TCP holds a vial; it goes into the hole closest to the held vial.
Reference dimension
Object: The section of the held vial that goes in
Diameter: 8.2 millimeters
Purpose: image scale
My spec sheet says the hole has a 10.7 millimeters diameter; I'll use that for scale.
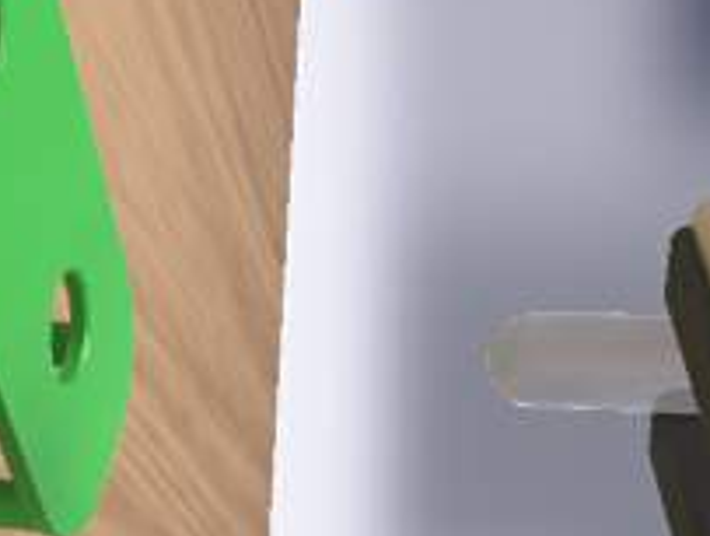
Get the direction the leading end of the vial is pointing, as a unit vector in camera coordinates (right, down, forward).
[-0.94, -0.03, 0.35]

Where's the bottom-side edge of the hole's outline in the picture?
(68, 384)

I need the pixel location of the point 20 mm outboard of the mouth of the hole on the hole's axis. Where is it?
(278, 340)

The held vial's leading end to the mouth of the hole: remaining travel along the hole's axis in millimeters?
38.9 mm

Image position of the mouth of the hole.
(71, 327)

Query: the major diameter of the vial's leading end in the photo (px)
43 px

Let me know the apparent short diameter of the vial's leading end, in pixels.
7 px

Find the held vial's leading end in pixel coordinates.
(488, 359)

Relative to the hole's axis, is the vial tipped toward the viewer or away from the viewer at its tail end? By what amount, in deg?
toward, 6.0°

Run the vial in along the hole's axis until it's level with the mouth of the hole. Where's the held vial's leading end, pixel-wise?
(70, 334)
